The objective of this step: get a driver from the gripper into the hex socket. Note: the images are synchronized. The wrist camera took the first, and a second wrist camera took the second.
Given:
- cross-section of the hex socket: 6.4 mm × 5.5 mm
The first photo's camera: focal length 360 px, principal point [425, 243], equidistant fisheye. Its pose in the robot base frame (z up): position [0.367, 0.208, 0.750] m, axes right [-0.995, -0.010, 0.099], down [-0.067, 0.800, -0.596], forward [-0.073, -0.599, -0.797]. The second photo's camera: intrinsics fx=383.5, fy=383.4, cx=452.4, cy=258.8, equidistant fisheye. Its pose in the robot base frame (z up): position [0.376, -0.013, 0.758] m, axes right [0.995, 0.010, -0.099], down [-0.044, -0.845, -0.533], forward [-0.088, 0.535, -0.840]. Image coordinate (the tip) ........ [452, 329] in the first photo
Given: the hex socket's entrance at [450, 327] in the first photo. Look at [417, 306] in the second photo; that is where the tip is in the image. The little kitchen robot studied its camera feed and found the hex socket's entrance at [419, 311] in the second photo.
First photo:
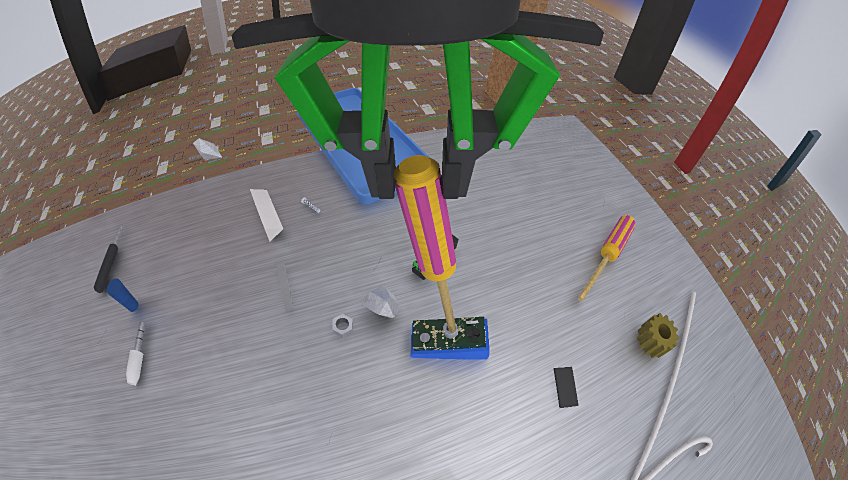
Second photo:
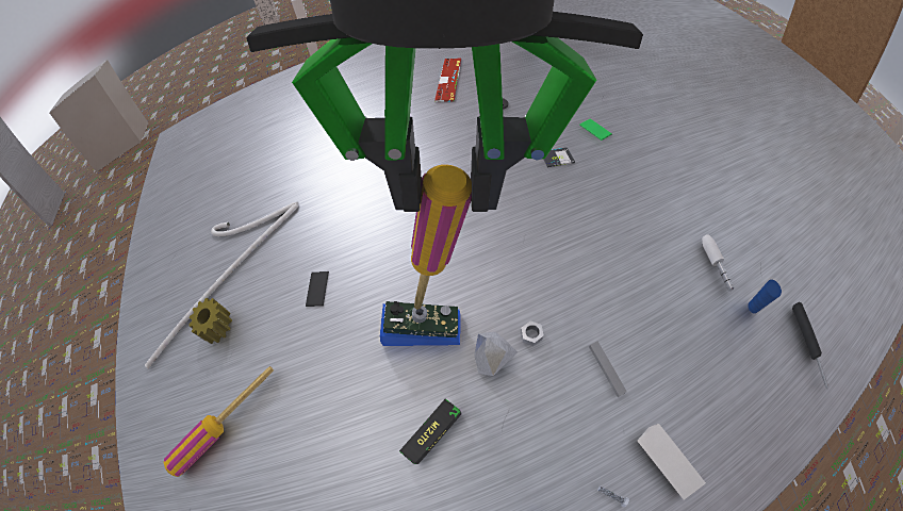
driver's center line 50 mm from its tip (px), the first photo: [444, 291]
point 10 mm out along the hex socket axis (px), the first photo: [449, 322]
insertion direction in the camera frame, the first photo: [0.14, 0.59, 0.79]
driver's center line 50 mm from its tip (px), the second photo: [424, 277]
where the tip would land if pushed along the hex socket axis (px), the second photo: [417, 307]
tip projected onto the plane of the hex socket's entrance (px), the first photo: [452, 331]
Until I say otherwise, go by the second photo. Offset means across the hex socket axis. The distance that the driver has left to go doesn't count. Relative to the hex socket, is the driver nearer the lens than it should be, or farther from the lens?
Farther
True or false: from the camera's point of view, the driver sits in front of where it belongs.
False
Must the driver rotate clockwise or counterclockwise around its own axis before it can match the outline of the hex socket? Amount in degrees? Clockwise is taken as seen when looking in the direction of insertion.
Hard to tell from this view: probably between 10.0° clockwise and 23.0° counterclockwise. I'd look again from closer, or from another side.
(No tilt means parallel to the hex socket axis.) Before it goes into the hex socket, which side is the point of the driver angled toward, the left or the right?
It's angled toward the left.
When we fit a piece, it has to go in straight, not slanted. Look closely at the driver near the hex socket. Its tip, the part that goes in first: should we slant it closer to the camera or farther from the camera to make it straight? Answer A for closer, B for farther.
A
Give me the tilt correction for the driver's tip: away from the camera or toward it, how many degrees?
Toward the camera, 4.8°
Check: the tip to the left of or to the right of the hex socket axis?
left
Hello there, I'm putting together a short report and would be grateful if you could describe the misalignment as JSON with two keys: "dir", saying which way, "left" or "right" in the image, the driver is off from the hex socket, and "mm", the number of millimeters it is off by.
{"dir": "left", "mm": 2.2}
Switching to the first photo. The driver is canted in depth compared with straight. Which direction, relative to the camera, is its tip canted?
Toward the camera
